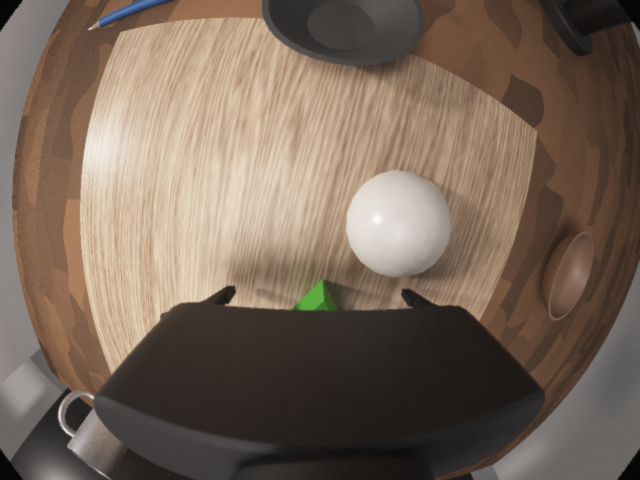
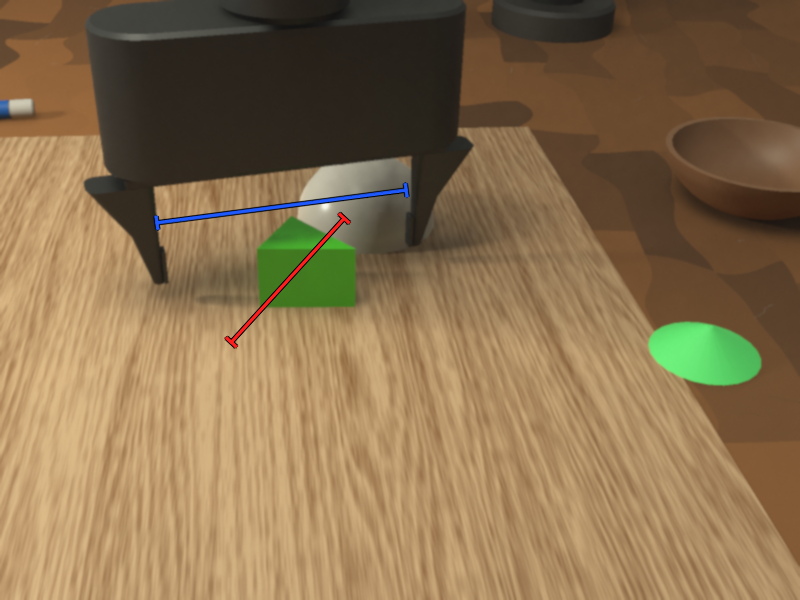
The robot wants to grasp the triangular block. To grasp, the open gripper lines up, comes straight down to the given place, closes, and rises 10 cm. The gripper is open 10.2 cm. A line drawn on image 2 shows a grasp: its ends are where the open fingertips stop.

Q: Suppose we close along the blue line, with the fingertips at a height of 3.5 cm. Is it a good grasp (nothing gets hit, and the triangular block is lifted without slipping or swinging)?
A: No.

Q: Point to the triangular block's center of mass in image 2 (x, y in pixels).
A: [301, 266]
